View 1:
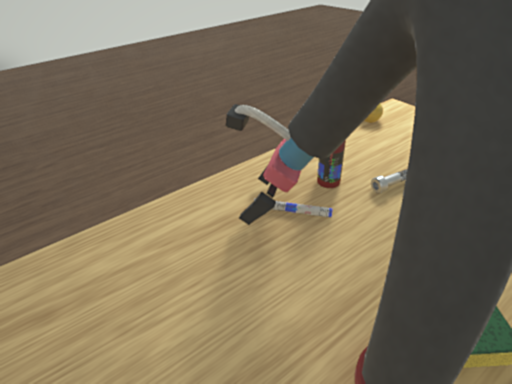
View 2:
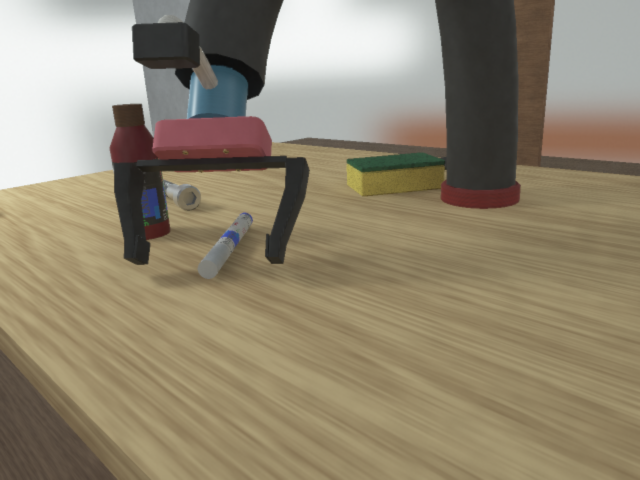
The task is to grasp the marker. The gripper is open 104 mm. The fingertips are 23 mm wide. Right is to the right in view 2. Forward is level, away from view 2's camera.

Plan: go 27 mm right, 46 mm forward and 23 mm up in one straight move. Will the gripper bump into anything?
No.
